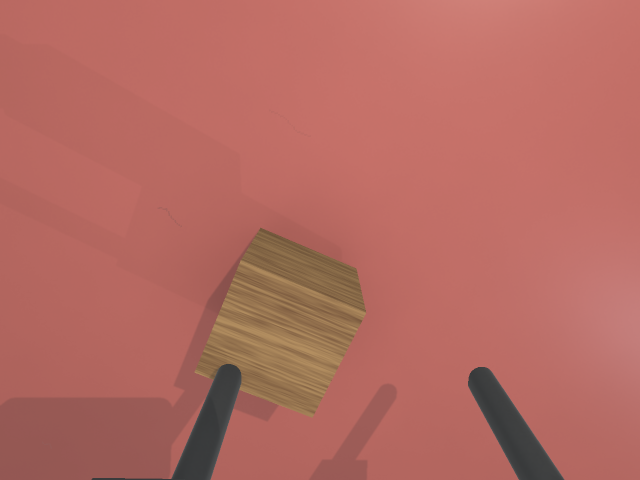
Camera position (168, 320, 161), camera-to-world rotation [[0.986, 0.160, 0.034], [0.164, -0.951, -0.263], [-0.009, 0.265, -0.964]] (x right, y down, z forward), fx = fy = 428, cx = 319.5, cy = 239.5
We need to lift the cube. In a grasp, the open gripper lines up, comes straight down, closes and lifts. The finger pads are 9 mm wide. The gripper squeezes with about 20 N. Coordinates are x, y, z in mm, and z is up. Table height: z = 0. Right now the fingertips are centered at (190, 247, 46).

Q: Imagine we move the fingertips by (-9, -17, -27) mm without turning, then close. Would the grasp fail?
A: Yes

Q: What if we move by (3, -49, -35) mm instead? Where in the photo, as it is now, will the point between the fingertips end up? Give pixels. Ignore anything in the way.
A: (333, 432)

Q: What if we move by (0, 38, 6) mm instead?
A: (382, 266)
